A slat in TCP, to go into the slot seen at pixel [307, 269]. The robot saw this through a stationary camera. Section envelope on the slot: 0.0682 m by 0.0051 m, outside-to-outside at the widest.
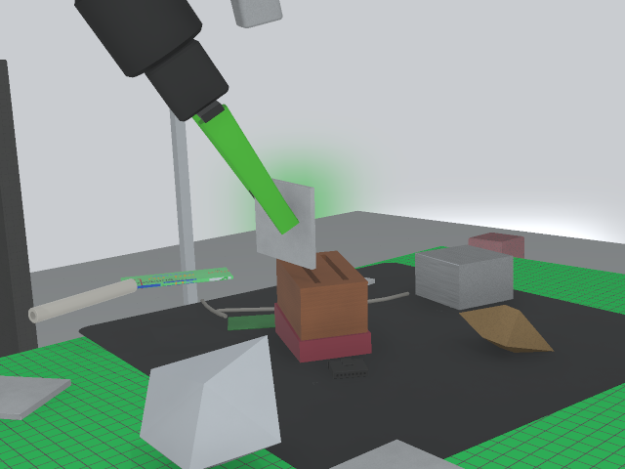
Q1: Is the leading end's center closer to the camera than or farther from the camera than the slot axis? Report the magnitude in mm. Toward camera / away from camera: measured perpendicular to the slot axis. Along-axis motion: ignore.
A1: Unclear from this view: probably between 13 mm closer and 2 mm closer. A closer look or another angle would help.
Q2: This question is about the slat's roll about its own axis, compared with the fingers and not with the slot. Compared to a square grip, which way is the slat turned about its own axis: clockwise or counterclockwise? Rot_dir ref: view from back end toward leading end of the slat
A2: counterclockwise
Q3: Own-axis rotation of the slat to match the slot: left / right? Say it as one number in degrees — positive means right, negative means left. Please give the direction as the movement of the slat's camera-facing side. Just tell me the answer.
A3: -29
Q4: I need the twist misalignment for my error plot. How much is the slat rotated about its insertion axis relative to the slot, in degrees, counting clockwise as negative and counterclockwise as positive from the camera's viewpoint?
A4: 29°
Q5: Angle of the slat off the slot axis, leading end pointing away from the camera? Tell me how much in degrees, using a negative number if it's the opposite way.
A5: 0
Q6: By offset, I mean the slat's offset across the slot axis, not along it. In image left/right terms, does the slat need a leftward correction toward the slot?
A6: No
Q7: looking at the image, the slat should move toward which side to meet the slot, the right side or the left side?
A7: the right side
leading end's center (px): [285, 260]
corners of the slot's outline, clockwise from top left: [294, 257], [299, 257], [321, 282], [315, 283]
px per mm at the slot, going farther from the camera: 0.4
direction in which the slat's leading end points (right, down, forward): [0.02, 0.96, 0.29]
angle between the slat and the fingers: 32°
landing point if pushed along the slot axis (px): [285, 272]
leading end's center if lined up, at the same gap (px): [306, 256]
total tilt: 1°
